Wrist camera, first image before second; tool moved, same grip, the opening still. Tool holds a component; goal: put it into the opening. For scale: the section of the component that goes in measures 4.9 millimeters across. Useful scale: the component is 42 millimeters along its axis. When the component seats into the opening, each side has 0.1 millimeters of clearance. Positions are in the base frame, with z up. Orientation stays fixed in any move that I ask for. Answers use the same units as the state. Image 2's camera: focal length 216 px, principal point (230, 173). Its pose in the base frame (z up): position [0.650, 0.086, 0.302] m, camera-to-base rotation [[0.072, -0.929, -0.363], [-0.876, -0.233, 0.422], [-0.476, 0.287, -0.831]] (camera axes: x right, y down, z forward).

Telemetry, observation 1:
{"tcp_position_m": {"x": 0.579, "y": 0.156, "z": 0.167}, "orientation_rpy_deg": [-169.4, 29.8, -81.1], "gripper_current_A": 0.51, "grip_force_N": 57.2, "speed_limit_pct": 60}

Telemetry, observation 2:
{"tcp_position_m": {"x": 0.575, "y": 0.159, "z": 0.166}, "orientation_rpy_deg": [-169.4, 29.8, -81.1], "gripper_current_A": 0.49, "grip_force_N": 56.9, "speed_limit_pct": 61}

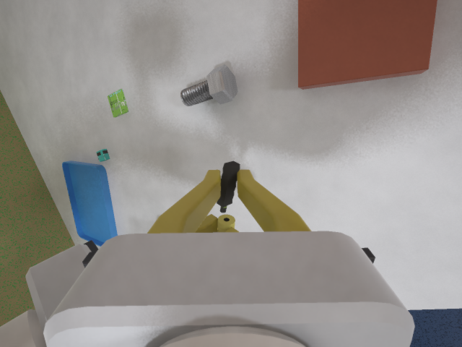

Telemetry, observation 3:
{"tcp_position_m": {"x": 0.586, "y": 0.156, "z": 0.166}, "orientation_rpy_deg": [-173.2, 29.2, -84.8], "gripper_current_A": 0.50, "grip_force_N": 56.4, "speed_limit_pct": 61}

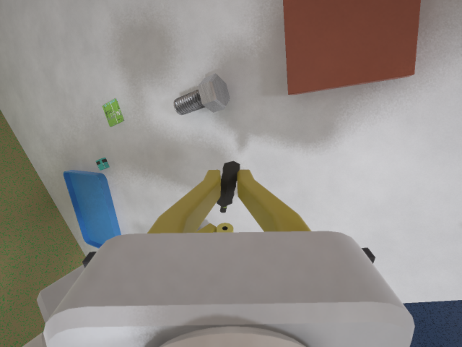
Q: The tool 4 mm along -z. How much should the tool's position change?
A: {"x": 0.000, "y": 0.000, "z": -0.004}
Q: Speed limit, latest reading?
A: 61%
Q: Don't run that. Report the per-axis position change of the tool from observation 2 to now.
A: {"x": 0.011, "y": -0.003, "z": 0.000}
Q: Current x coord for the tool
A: 0.586
